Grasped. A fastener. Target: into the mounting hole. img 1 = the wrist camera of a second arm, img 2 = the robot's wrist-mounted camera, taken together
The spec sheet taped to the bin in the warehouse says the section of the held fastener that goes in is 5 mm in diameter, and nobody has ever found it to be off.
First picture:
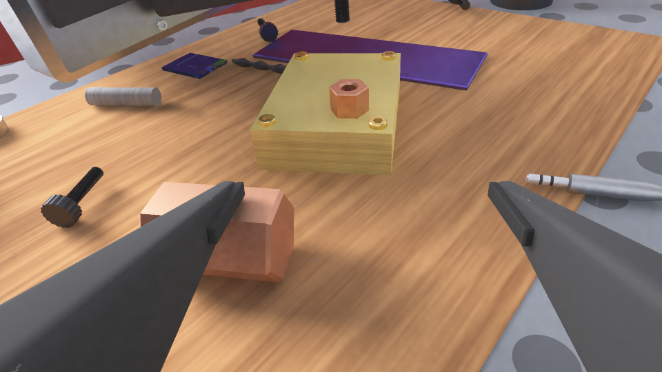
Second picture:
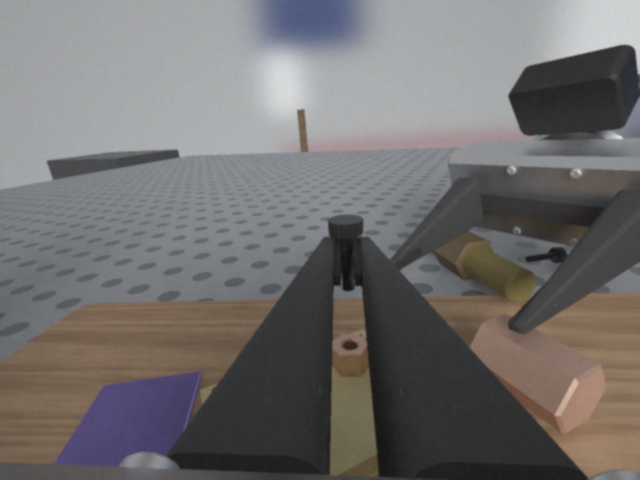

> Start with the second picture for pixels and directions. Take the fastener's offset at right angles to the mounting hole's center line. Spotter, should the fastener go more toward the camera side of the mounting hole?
No

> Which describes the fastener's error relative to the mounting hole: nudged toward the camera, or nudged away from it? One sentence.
It's nudged toward the camera.

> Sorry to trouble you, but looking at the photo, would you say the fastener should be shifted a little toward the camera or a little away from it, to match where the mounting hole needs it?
away
